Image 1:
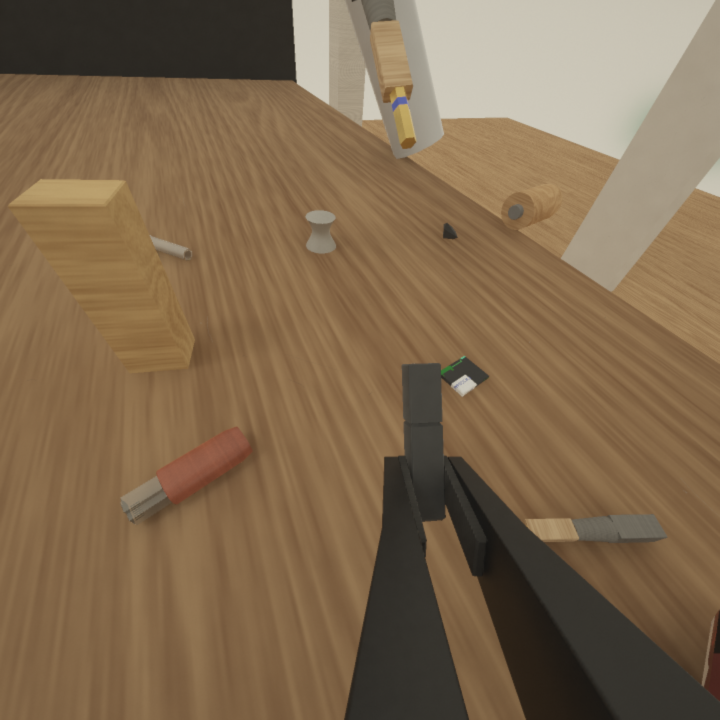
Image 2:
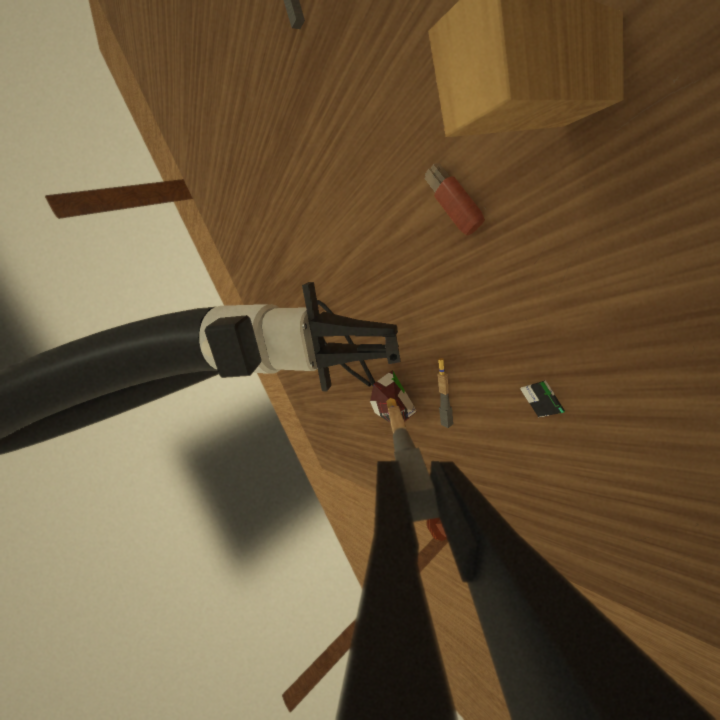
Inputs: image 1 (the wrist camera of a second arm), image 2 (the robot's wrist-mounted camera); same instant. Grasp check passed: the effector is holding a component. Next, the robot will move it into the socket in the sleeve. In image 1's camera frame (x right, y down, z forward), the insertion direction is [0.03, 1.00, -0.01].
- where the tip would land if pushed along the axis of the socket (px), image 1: [415, 363]
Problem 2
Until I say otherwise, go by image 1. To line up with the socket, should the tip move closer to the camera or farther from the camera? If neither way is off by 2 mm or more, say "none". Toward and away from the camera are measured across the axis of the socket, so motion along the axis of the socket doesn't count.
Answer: farther
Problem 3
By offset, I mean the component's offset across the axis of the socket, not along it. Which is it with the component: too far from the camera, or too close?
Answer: Too close to the camera, 4.1 mm.
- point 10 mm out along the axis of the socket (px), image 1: [419, 330]
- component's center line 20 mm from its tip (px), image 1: [395, 81]
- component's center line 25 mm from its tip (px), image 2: [397, 423]
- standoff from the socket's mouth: 63.9 mm
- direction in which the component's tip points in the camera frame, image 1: [0.18, 0.98, -0.10]
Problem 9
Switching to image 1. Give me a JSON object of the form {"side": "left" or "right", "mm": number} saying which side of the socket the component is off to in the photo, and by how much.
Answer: {"side": "left", "mm": 1.4}
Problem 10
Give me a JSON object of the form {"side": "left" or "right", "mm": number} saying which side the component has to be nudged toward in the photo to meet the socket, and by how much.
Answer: {"side": "right", "mm": 1.4}
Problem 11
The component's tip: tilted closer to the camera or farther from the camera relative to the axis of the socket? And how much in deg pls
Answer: 3 degrees closer
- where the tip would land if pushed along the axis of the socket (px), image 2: [387, 354]
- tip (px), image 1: [408, 143]
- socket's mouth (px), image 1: [420, 363]
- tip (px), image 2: [391, 402]
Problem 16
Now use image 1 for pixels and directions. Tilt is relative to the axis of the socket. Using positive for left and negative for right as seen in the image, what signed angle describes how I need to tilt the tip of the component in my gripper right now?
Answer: 10°
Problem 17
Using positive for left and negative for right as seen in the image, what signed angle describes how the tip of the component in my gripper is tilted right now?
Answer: -10°
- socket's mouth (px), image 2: [393, 357]
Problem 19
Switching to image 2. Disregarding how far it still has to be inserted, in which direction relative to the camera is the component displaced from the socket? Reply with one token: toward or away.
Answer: toward
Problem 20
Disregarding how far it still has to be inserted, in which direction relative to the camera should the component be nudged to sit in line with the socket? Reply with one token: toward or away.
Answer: away
